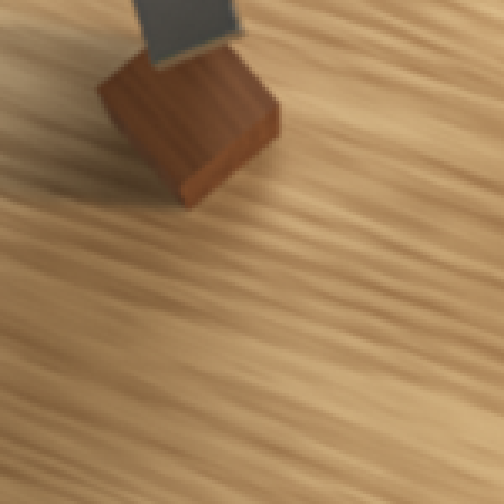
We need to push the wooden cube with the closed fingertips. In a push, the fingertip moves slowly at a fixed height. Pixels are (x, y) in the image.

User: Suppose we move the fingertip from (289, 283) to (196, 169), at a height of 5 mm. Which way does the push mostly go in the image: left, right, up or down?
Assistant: up

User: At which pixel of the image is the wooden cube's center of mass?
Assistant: (191, 113)

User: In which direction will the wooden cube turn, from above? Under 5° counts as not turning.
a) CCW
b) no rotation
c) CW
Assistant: c
